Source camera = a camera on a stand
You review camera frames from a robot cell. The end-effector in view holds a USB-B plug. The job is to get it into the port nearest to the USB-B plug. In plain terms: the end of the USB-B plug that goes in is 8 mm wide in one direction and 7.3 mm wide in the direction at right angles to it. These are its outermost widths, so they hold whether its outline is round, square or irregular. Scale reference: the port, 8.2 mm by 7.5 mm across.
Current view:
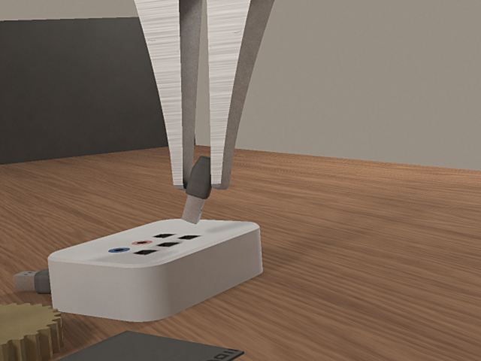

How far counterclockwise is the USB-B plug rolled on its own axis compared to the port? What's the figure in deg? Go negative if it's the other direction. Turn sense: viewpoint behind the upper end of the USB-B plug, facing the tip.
27

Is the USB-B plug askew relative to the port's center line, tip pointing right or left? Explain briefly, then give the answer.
Tip at (190, 220)
20 mm back along its center line: (202, 178)
If it were straight, that would be at (186, 176)
The difference has a component of 15.4 px right
At about 2.26 px/mm, that's 15.4 / 2.26 = 6.8 mm
Its upper end leans asin(6.8 / 20) = 20° that way, so its tip points left
Final answer: Left

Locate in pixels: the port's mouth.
(188, 237)

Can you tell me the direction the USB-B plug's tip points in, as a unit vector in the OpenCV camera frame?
[-0.27, 0.95, 0.15]

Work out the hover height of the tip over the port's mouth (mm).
7.5 mm

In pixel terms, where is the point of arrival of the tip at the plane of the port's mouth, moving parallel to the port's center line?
(191, 237)

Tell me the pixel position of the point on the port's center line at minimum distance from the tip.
(187, 220)
